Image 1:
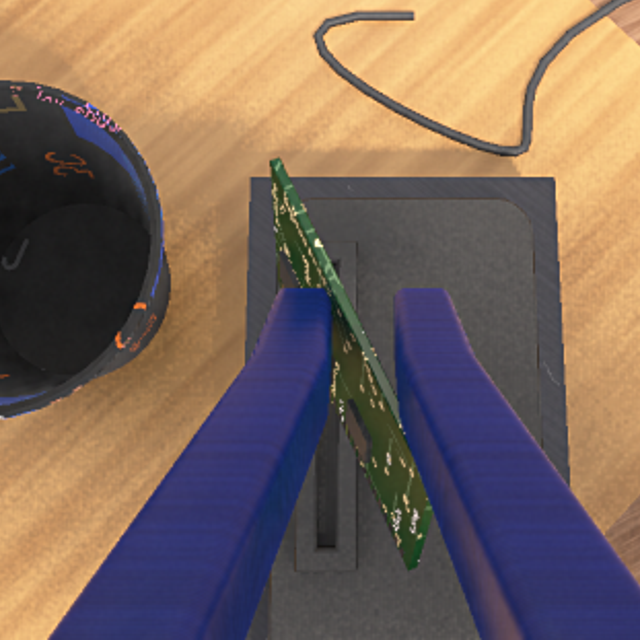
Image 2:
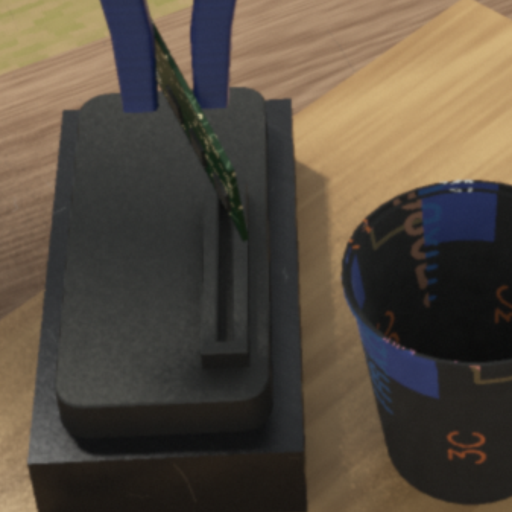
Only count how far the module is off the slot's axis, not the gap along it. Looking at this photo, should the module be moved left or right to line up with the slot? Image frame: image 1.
It should be moved left.
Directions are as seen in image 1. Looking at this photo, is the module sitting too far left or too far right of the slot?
It's sitting too far right.
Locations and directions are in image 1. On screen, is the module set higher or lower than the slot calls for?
lower
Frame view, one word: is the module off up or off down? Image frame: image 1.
down
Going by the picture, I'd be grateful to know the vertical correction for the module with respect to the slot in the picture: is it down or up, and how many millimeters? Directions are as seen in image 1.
Up, 3.2 mm
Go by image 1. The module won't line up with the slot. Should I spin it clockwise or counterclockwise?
Spin it 24° clockwise.
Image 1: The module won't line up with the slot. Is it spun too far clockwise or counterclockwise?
It's spun 24° too far counterclockwise.
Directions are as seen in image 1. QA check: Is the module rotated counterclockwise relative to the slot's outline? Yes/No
Yes
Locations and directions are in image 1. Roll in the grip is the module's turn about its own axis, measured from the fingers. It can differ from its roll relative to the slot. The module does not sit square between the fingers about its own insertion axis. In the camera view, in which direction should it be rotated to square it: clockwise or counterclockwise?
Clockwise
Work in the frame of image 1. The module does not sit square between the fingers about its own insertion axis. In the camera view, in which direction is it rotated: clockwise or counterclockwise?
Counterclockwise
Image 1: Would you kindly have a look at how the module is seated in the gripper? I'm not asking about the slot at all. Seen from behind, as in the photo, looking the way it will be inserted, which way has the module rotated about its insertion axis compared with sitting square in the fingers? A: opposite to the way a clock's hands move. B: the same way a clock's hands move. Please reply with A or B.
A
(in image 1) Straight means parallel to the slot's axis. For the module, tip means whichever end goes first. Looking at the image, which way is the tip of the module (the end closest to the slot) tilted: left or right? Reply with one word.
left
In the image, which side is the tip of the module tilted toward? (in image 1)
Left
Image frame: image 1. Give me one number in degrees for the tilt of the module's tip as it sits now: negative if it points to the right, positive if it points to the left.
+2°
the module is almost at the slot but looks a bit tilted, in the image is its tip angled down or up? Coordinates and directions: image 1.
its tip is angled down.
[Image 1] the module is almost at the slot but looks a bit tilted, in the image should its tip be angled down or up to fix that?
its tip should be angled up.
